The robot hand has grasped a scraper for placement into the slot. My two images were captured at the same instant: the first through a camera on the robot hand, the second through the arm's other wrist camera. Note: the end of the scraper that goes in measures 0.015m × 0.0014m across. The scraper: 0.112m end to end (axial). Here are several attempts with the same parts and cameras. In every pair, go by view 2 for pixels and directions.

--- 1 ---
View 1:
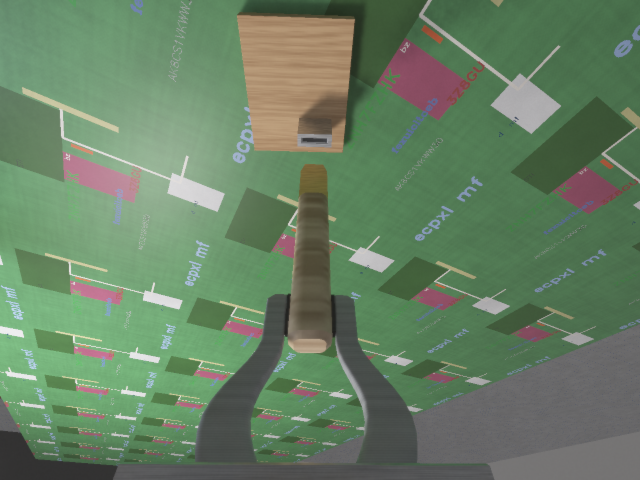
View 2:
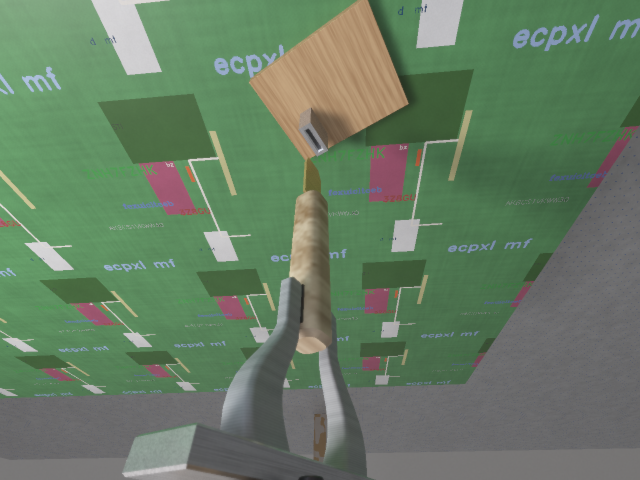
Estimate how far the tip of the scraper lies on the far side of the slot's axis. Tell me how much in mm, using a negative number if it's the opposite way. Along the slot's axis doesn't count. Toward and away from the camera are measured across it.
0
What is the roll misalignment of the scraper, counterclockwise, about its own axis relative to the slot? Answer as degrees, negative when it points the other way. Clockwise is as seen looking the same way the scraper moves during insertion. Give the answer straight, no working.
0
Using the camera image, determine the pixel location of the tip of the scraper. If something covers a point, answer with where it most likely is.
(313, 164)

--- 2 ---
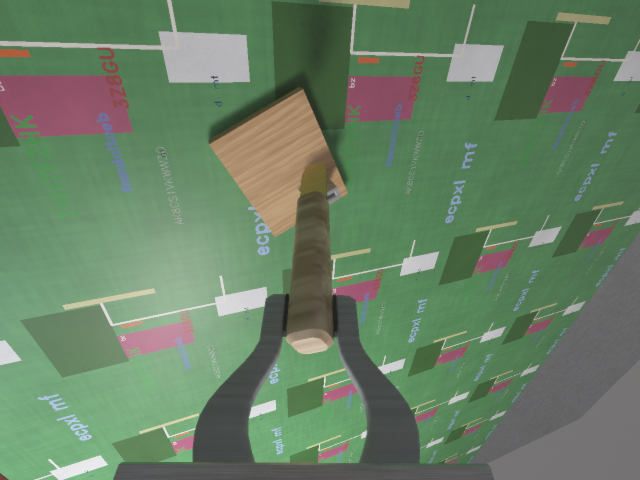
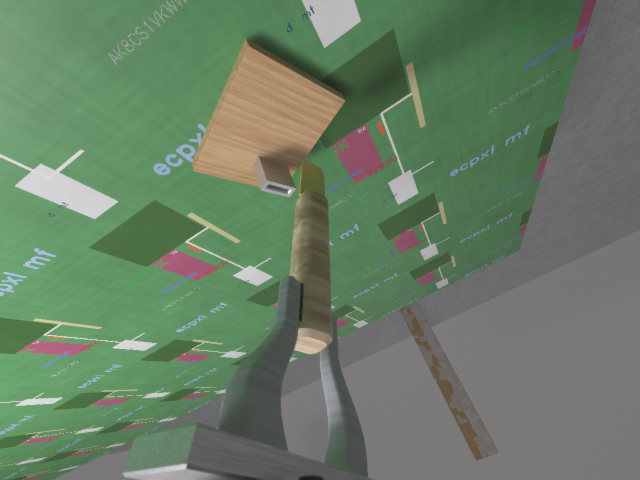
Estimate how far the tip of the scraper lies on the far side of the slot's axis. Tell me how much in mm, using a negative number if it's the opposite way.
-20
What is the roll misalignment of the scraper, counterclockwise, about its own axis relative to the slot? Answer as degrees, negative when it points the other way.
1
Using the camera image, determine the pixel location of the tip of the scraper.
(313, 164)

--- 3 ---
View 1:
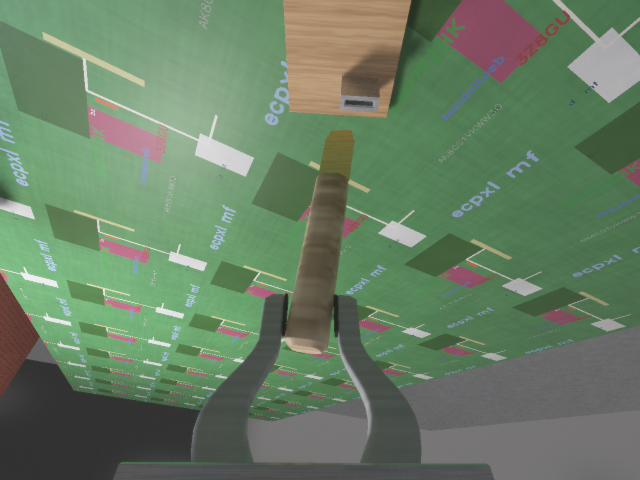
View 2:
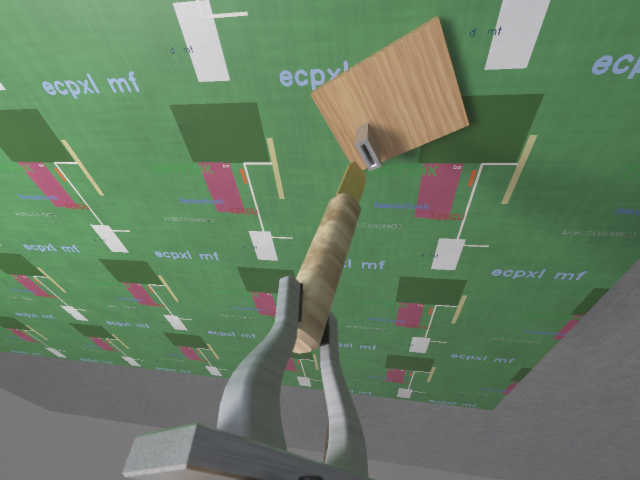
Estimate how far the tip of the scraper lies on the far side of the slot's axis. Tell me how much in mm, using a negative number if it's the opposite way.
-8
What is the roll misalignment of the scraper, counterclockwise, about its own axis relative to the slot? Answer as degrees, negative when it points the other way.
10
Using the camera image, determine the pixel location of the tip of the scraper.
(359, 167)
